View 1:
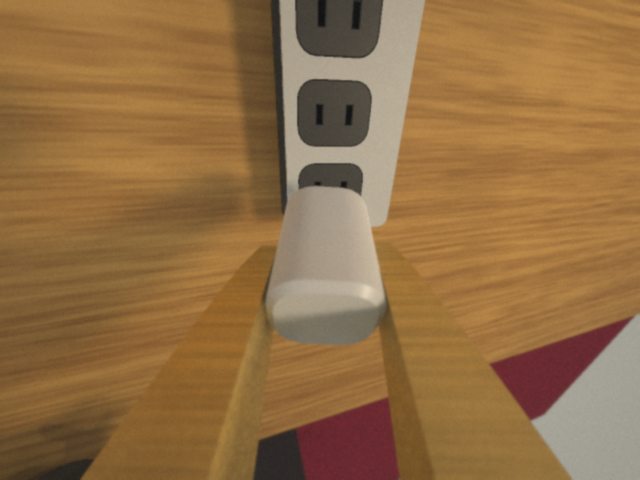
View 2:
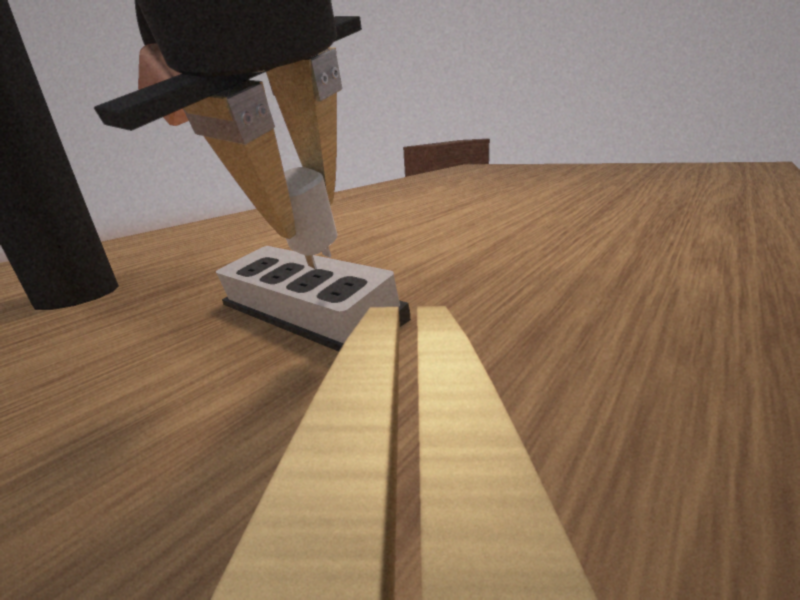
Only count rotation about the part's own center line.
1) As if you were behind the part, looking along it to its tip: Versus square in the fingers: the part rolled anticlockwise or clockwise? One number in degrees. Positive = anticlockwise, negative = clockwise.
-6

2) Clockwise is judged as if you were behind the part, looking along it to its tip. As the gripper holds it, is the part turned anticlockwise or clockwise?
clockwise
